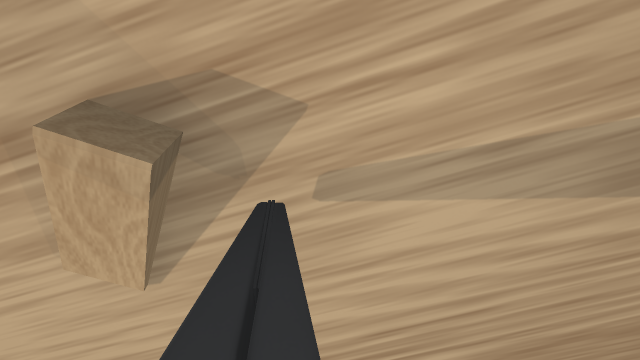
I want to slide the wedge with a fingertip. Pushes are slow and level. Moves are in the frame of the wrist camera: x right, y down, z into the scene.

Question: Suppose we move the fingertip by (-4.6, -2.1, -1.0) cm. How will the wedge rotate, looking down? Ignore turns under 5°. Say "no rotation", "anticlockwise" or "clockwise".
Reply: anticlockwise
